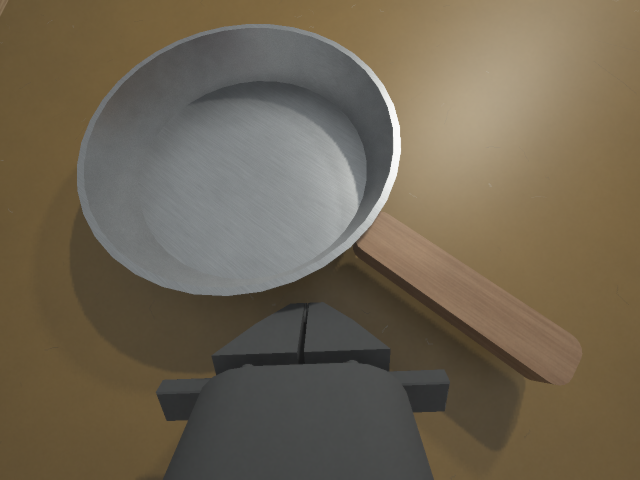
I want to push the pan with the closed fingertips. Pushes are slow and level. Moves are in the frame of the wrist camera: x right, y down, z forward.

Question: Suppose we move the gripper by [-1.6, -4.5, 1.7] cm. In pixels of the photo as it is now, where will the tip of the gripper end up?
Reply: [280, 226]

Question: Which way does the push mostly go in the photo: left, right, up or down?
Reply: up

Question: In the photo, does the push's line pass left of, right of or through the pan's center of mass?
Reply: Through it

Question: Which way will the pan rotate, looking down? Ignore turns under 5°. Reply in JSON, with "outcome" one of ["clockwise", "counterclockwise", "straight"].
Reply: {"outcome": "straight"}
